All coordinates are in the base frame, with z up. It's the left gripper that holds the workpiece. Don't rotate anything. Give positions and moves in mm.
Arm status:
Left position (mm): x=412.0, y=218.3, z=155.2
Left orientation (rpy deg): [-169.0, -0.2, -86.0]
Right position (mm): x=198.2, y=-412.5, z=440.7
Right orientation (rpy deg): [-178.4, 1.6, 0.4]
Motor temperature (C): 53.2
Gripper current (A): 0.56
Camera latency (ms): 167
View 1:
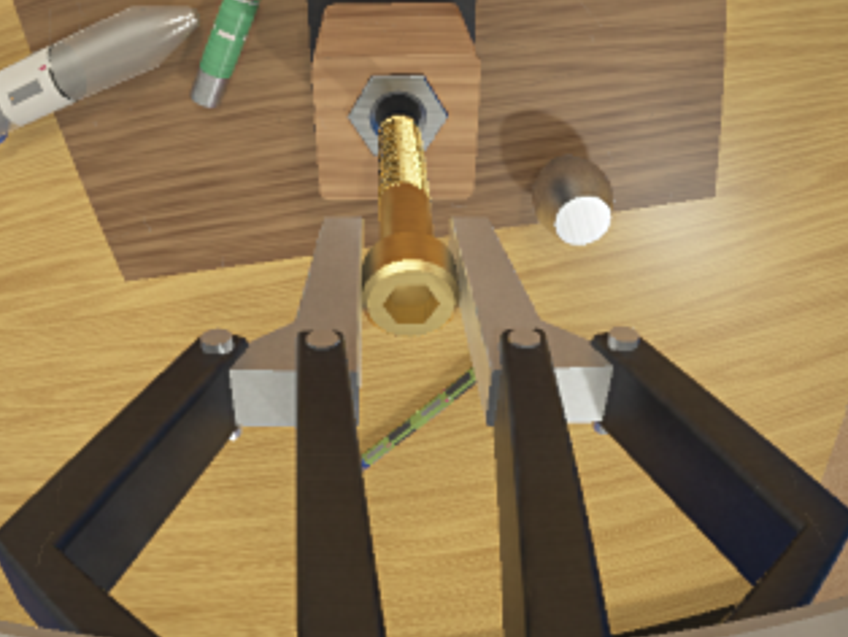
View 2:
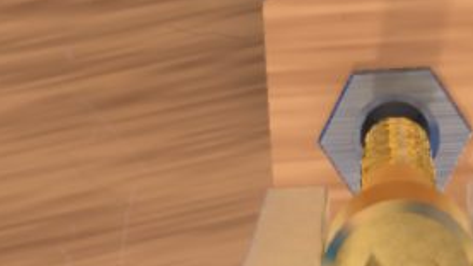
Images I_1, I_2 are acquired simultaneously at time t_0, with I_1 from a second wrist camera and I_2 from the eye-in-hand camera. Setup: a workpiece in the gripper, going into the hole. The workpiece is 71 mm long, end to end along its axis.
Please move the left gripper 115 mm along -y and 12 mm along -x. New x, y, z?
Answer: x=400.0, y=103.3, z=155.2
